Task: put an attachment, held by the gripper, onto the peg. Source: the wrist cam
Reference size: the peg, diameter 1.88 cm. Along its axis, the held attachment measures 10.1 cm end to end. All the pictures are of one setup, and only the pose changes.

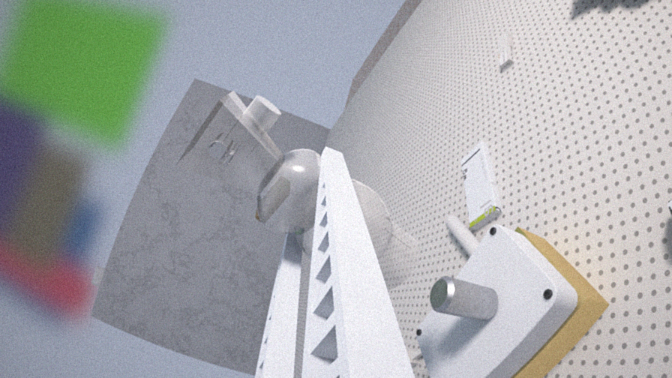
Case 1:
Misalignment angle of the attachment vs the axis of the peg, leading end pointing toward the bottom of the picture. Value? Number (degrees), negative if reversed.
14
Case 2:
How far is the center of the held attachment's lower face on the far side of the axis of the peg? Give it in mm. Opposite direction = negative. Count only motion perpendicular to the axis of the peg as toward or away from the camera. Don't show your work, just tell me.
2
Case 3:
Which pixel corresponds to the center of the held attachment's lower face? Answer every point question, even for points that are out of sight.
(395, 262)
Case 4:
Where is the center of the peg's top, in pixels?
(438, 293)
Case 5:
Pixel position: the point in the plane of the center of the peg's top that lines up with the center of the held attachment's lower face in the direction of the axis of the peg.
(441, 275)
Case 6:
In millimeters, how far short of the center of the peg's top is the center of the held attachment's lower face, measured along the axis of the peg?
27 mm

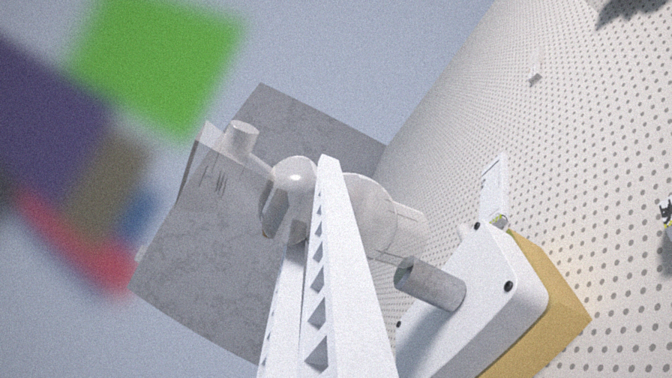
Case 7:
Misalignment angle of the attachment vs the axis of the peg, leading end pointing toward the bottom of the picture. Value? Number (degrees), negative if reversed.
-8
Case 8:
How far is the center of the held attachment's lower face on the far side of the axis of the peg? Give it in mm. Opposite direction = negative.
-9
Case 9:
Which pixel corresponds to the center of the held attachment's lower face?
(408, 239)
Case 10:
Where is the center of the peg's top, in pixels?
(400, 270)
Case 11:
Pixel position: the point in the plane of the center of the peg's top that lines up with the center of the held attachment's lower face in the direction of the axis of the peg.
(420, 244)
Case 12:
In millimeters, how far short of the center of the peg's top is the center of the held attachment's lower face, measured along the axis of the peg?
6 mm
